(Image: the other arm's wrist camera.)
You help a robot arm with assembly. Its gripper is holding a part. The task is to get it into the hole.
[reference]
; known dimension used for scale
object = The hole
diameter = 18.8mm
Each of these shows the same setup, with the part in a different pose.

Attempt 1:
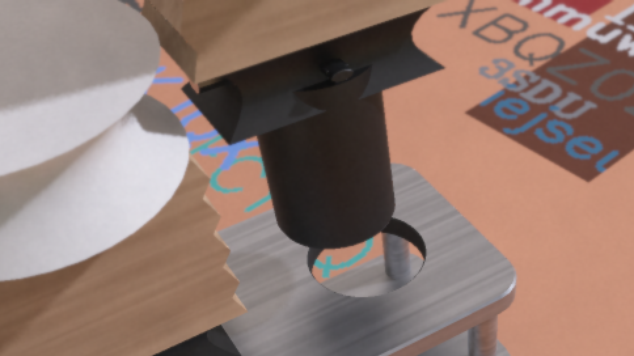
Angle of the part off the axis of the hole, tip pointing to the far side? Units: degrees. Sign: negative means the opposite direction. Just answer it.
-5

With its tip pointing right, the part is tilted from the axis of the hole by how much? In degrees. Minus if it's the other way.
1

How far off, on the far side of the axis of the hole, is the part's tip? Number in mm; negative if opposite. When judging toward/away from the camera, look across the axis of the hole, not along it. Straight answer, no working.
-3.0
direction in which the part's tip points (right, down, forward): [0.07, 0.69, 0.72]

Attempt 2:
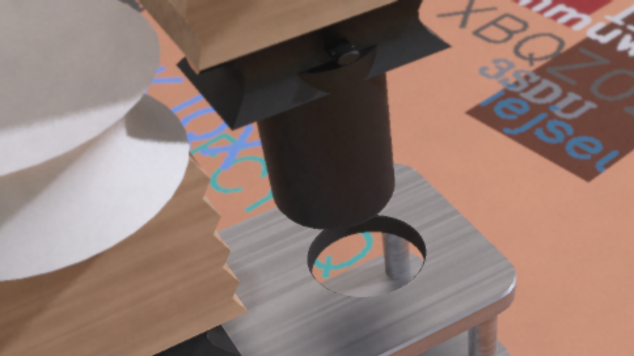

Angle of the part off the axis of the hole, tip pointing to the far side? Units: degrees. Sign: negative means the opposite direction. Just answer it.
0

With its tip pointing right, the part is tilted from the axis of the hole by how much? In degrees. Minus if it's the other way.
0

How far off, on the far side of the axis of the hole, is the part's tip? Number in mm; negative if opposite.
-2.8
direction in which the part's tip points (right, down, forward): [0.04, 0.63, 0.78]

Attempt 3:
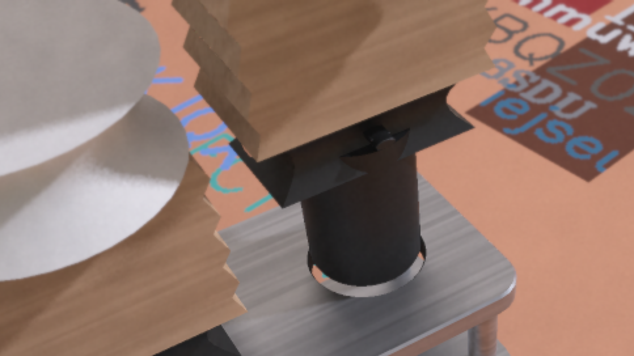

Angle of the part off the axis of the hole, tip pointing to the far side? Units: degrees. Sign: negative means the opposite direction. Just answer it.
0

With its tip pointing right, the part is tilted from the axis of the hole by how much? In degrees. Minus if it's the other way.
0

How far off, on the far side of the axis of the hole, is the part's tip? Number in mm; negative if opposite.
0.0
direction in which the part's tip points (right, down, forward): [0.04, 0.63, 0.78]

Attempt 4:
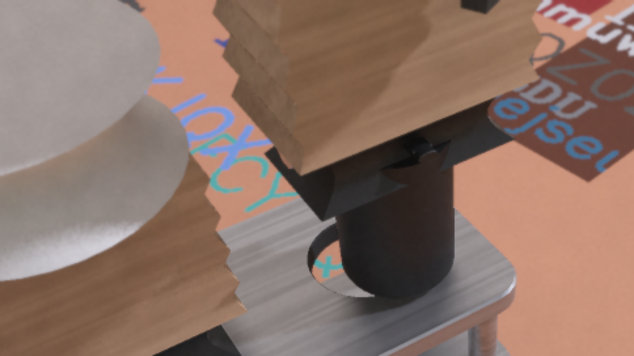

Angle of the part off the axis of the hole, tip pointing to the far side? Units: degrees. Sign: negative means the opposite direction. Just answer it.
0

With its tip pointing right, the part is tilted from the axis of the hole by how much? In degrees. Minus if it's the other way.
-1

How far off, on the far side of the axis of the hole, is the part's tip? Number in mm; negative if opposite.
-3.5
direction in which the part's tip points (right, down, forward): [0.03, 0.63, 0.78]

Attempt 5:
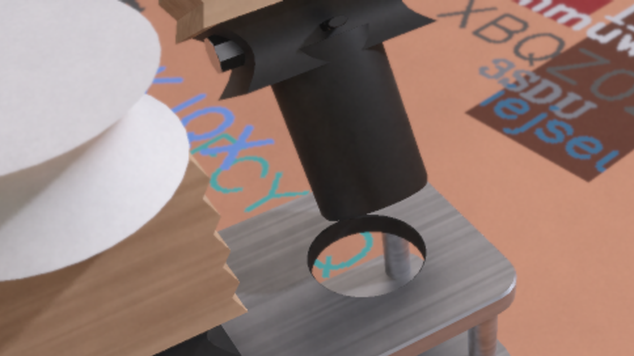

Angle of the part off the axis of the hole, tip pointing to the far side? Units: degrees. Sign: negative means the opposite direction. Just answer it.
-29

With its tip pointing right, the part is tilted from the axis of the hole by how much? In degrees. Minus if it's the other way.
14

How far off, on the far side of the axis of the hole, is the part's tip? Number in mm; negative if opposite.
3.4
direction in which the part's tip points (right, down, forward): [0.32, 0.87, 0.38]

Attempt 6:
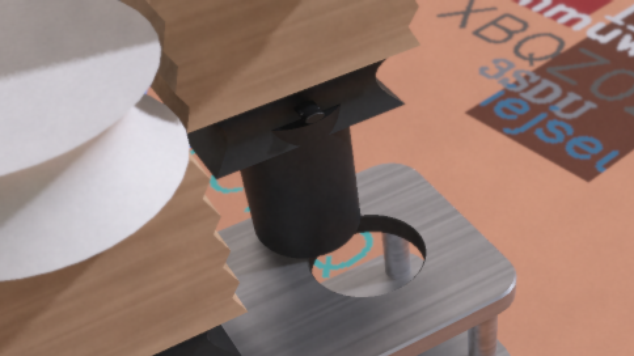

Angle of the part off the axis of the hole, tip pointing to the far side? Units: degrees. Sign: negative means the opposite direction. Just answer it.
0

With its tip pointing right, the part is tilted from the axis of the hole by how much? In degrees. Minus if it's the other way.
0

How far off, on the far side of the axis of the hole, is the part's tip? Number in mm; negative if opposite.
9.2
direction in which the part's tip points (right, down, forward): [0.04, 0.63, 0.78]

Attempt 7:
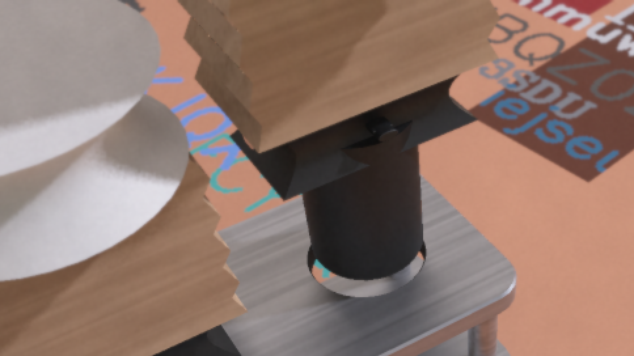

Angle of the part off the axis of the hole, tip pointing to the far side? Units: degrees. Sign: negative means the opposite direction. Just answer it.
0

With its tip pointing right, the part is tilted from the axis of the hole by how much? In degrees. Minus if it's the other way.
0
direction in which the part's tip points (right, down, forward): [0.04, 0.63, 0.78]
